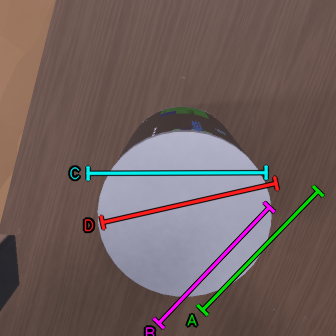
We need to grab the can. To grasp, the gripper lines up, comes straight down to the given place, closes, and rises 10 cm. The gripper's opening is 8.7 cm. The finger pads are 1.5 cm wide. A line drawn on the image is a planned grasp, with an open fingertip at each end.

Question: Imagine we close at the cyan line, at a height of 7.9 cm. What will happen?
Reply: It's held firmly, and lifts cleanly.
